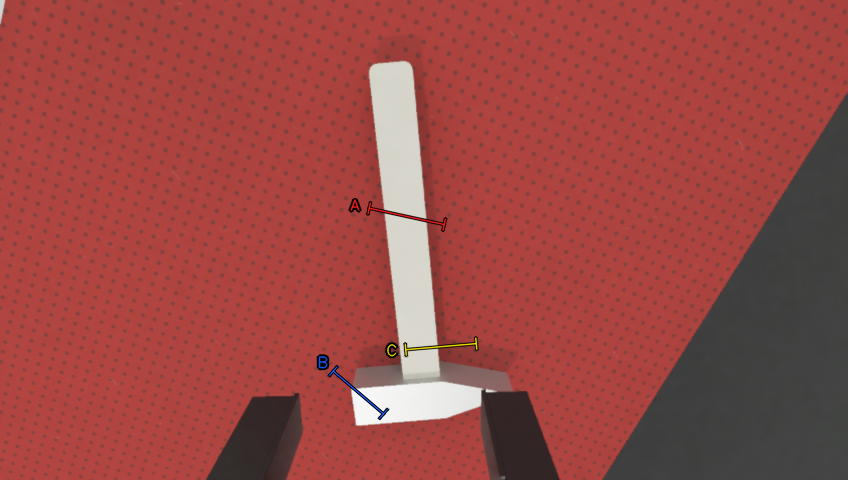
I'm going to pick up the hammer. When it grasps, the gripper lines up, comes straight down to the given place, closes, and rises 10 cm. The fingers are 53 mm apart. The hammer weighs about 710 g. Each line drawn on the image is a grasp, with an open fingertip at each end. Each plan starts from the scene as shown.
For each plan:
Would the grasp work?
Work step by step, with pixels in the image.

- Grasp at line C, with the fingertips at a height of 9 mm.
Open fingertips: [405, 349] and [476, 343]
Way in: a finger hits the hammer at [402, 350].
Answer: No

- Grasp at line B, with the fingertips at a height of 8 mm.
Open fingertips: [333, 371] and [383, 413]
Way in: clear.
The fingers overlap it by 22 mm from their tips.
They meet a corner or a slope.
That's too steep for friction to hold.
Answer: No
